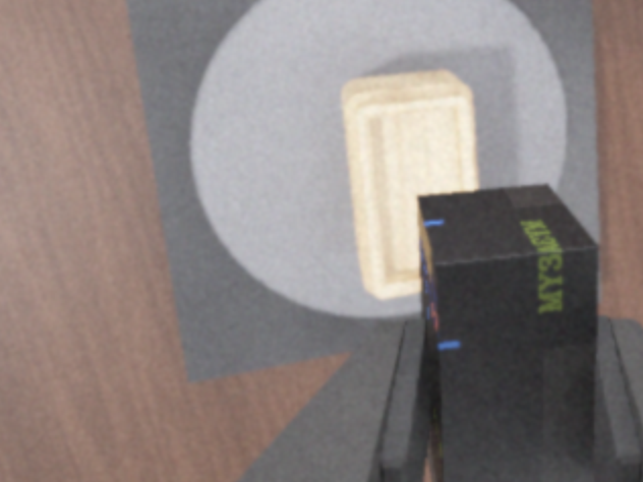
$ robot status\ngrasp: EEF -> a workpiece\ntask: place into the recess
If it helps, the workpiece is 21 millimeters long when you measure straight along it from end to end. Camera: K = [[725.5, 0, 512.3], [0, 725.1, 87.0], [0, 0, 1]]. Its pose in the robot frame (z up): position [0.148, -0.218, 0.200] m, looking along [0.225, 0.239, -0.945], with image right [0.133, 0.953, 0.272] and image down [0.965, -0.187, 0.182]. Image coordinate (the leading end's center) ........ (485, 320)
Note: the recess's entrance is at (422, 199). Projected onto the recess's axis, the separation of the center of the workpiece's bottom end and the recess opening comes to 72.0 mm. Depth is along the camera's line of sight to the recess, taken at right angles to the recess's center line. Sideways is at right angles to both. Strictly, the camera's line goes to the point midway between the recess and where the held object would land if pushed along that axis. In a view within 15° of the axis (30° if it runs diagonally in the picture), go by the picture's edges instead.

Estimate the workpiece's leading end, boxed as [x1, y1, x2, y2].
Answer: [416, 183, 547, 453]

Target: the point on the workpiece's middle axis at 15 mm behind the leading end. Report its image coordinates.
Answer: (509, 386)

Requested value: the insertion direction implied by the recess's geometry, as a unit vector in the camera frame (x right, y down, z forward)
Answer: [-0.27, -0.18, 0.94]

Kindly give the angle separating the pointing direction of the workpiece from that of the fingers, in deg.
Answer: 12.7°

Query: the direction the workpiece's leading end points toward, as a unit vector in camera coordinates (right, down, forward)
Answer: [-0.22, -0.20, 0.95]

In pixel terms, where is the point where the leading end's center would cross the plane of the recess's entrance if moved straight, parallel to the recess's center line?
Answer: (411, 168)

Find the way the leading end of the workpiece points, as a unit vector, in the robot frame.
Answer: [-0.01, 0.05, -1.00]

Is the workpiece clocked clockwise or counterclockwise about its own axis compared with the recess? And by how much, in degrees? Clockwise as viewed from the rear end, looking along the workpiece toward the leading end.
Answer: Clockwise, 2.4°

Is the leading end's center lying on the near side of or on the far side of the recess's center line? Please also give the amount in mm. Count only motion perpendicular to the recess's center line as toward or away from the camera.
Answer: Near side, 7.8 mm

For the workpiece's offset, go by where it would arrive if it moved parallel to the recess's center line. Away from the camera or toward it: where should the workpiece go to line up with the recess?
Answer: Away from it

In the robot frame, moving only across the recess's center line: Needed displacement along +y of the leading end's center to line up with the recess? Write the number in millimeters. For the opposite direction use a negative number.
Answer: 1.2

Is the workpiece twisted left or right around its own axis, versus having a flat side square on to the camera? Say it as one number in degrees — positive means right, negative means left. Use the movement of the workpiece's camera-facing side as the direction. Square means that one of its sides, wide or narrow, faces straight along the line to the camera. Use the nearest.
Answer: 17.1

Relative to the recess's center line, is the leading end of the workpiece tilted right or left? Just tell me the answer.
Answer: Right

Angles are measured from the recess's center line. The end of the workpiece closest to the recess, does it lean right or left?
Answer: It leans right.

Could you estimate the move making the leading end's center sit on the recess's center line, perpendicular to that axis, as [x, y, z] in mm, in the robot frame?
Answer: [7.8, 1.2, 0.0]
